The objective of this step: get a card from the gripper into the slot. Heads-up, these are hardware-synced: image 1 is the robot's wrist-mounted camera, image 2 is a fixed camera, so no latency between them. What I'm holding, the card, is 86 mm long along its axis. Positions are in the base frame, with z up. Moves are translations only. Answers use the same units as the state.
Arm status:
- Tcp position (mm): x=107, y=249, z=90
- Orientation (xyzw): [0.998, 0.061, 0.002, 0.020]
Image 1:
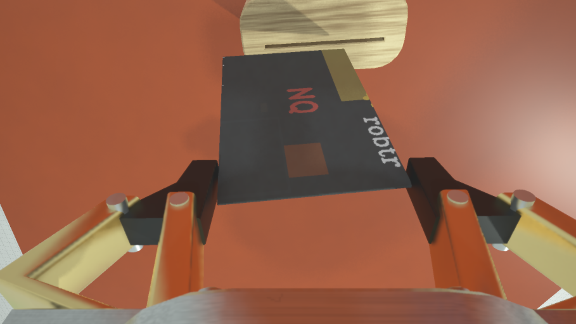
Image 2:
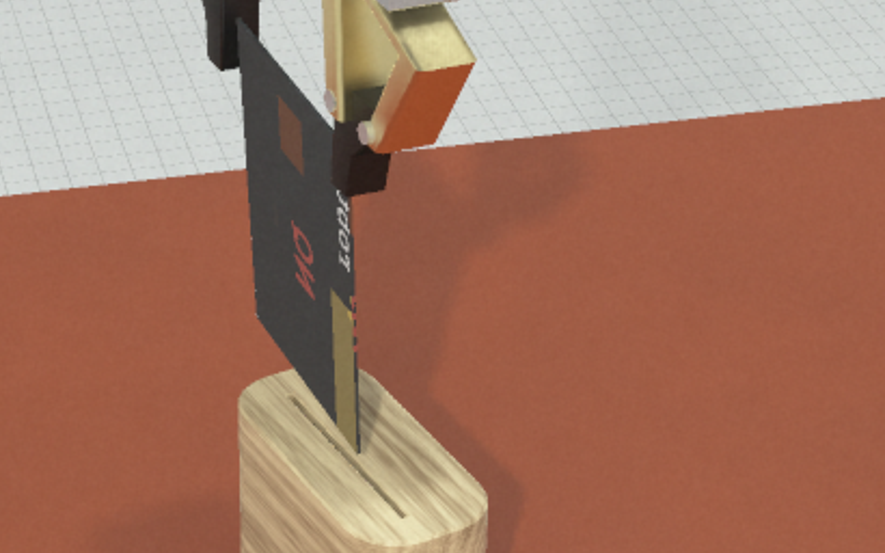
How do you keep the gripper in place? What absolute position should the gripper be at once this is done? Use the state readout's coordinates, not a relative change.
x=107, y=249, z=90
